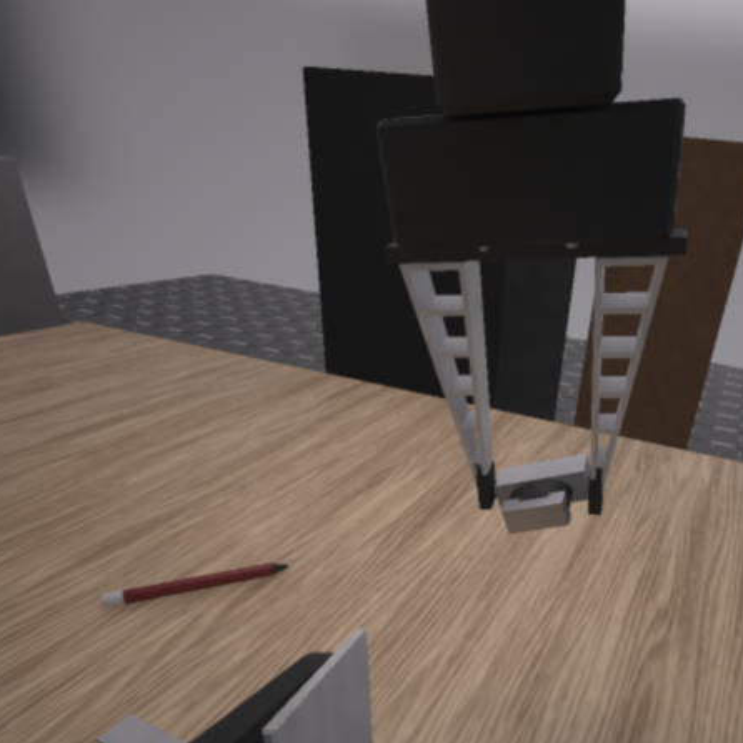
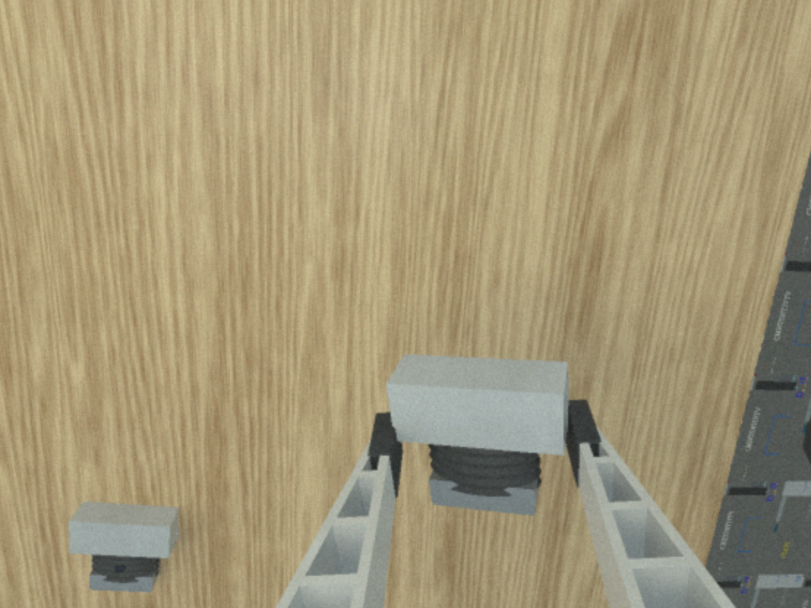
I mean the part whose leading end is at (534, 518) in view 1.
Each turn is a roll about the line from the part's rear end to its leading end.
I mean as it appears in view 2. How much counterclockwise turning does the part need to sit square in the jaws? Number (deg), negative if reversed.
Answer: 13
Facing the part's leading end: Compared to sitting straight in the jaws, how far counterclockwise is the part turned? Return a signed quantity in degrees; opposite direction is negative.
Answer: 13
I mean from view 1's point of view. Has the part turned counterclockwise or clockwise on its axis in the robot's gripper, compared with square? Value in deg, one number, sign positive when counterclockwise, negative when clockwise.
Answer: 13
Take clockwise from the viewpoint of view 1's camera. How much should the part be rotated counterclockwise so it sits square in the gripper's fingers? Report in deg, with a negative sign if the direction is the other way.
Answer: -13
